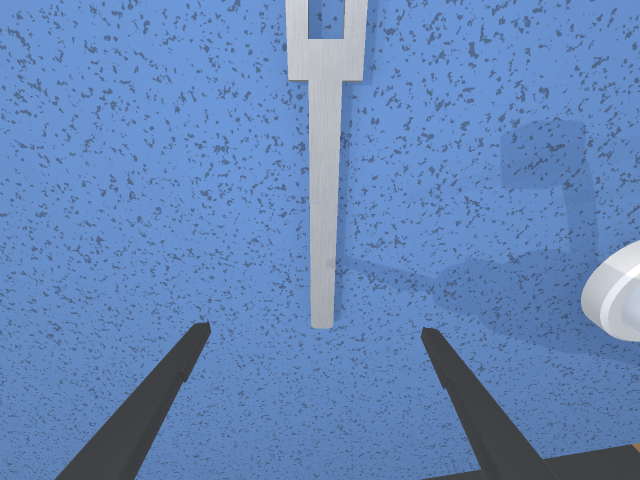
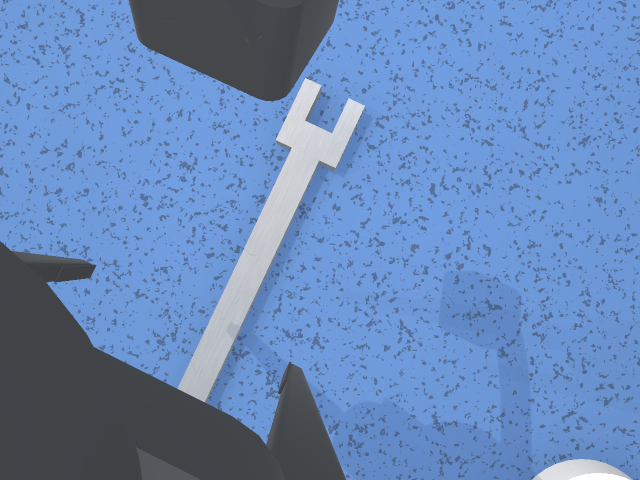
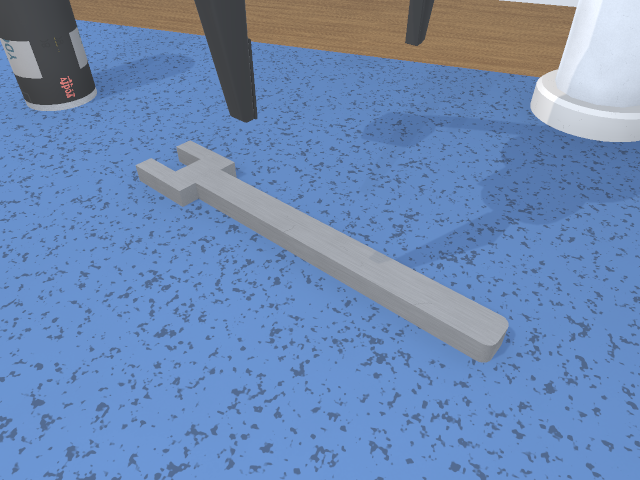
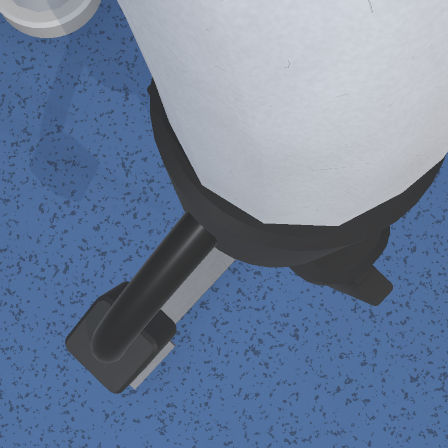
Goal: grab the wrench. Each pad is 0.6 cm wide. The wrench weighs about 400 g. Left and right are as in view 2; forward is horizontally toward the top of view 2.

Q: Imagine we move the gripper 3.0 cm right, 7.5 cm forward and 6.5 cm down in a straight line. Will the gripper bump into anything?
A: No
